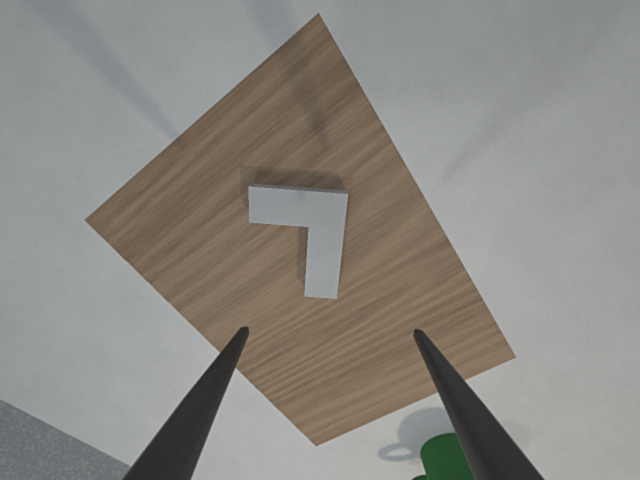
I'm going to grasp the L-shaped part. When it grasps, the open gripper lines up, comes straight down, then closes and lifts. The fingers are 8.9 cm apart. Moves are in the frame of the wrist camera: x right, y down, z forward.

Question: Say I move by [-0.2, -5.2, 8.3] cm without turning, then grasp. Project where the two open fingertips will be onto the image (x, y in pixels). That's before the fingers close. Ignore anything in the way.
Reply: [272, 236] and [376, 237]

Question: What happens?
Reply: It's held firmly, and lifts cleanly.

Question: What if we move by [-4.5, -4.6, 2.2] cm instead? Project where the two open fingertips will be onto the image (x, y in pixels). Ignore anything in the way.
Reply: [188, 245] and [329, 246]

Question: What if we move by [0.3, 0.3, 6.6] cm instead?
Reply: [274, 305] and [386, 307]

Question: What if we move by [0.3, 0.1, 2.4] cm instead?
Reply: [264, 319] and [404, 321]

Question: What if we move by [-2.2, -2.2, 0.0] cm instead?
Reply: [209, 290] and [373, 292]

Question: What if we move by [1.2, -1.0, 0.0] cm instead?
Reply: [271, 313] and [435, 315]

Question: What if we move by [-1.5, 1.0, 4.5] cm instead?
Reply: [245, 322] and [369, 324]

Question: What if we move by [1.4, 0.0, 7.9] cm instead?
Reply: [290, 298] and [395, 299]

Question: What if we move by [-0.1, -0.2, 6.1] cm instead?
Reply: [268, 300] and [383, 302]
